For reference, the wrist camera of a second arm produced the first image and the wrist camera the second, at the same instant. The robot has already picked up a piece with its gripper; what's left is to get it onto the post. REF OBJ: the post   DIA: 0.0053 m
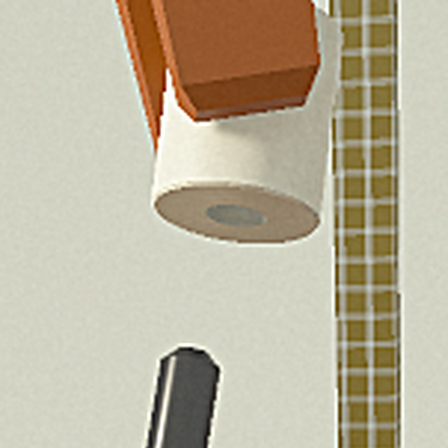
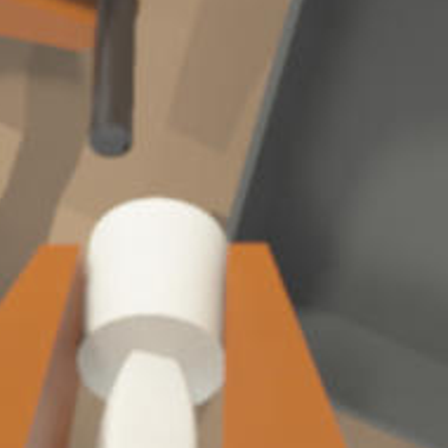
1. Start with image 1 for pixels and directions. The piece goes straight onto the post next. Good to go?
Not yet. Tilt the piece's rear end 2° to the right and 2° away from the viewer, pivoting on its leading end. Shift the piece 2 mm to the left and 6 mm toward the viewer. Then guide it straight on.
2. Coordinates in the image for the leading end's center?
(235, 215)
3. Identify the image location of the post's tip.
(192, 352)
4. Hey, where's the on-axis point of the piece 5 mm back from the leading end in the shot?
(242, 162)
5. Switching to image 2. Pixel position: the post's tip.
(110, 148)
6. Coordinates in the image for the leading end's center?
(159, 249)
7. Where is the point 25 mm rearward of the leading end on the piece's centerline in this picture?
(148, 422)
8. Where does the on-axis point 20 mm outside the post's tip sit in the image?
(104, 271)
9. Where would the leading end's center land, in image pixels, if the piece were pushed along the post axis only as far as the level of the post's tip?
(160, 159)
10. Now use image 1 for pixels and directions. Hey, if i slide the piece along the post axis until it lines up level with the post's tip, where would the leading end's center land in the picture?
(209, 374)
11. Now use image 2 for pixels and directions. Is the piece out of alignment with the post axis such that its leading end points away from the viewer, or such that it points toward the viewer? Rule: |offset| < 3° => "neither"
neither
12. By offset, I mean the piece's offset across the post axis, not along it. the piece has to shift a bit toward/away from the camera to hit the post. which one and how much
toward, 2 mm
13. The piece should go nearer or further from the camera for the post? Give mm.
Nearer, 2 mm.
